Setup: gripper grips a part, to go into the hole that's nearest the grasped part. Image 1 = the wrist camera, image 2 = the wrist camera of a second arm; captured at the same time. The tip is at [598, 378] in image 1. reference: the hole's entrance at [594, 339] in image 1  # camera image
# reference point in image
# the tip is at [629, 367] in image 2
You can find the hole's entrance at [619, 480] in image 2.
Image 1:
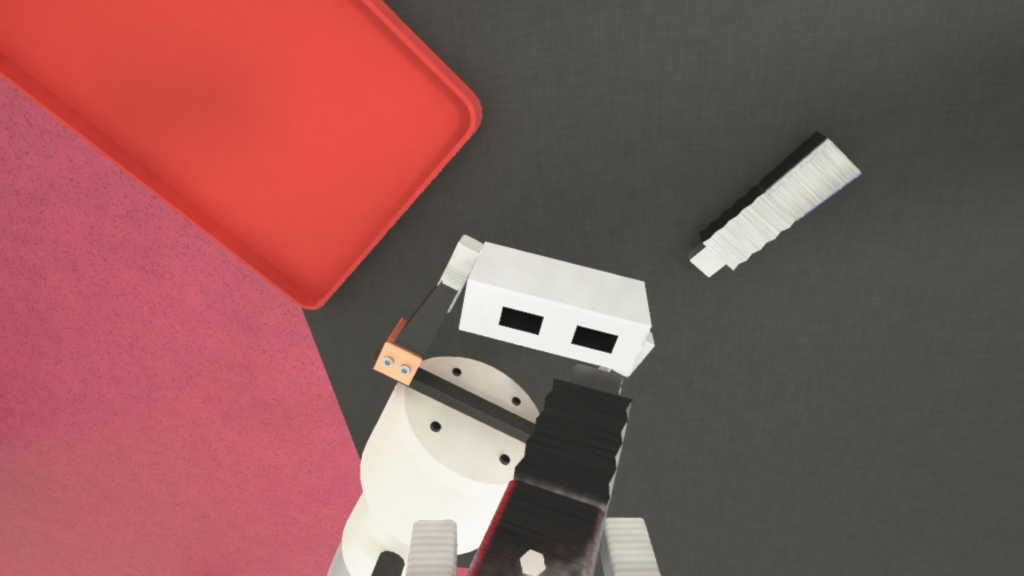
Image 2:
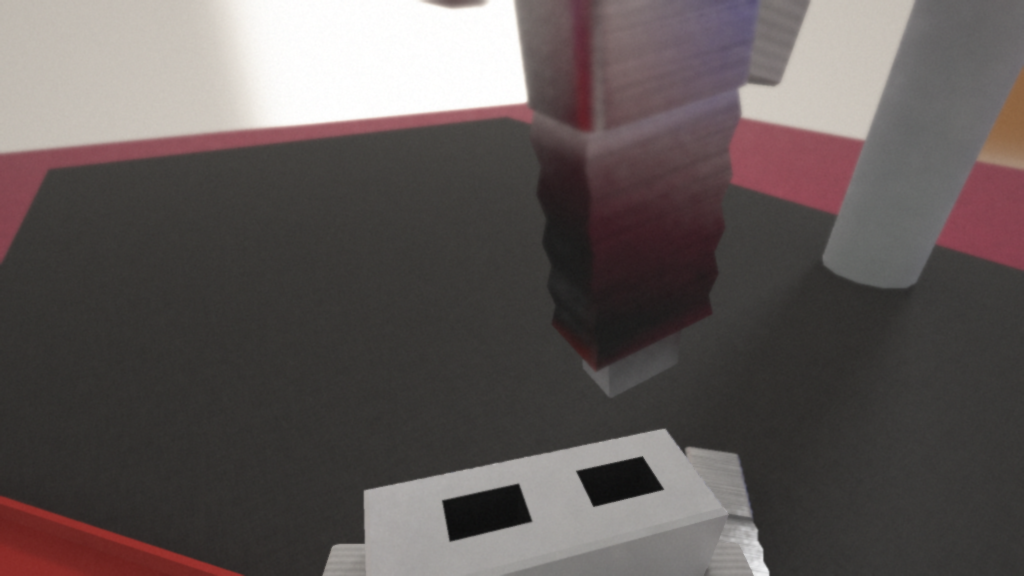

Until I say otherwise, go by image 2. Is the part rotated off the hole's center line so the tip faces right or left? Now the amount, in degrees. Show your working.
Tip at [629, 367]
50 mm back along its center line: [633, 76]
If it were straight, that would be at [688, 63]
The difference has a component of 48.3 px left
At about 8.27 px/mm, that's 48.3 / 8.27 = 5.8 mm
Its tail end leans asin(5.8 / 50) = 7° that way, so its tip points right
So: 7 degrees right
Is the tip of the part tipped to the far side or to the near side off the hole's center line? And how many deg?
10 degrees to the far side
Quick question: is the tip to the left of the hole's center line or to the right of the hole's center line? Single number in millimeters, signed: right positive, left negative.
-2.2
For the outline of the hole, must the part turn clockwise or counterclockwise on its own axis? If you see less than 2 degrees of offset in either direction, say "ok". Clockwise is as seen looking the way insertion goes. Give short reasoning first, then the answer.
Across its tip, its midline runs from [597, 384] to [660, 352]
Matched to the hole, that would run from [594, 379] to [664, 356]
So it's rolled about 10° counterclockwise
So: clockwise
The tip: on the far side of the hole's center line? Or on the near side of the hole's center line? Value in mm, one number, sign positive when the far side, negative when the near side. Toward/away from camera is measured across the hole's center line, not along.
3.3
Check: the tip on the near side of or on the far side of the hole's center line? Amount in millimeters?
3.3 mm to the far side
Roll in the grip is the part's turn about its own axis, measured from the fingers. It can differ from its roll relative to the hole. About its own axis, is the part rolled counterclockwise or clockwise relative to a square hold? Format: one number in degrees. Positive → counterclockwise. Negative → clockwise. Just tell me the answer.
1
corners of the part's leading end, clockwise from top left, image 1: [577, 363], [622, 375], [618, 393], [575, 381]
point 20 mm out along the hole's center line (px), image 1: [594, 376]
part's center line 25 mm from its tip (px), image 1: [578, 439]
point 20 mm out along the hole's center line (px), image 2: [635, 404]
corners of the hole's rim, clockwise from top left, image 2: [575, 470], [642, 456], [664, 489], [593, 507]
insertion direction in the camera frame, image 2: [-0.03, 0.87, 0.49]
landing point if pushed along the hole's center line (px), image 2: [611, 464]
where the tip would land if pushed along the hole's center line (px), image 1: [597, 331]
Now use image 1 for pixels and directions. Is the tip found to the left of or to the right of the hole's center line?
right
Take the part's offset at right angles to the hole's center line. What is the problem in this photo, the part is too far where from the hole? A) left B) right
B
